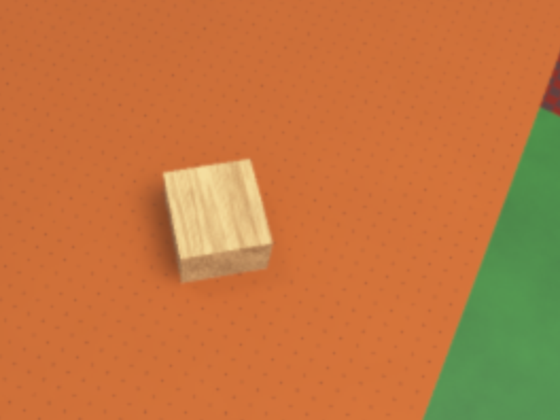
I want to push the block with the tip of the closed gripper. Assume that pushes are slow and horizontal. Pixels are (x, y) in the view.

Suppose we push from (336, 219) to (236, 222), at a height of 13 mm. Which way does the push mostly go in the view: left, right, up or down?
left

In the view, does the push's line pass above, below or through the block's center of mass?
Through it

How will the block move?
It slides along with almost no turn.
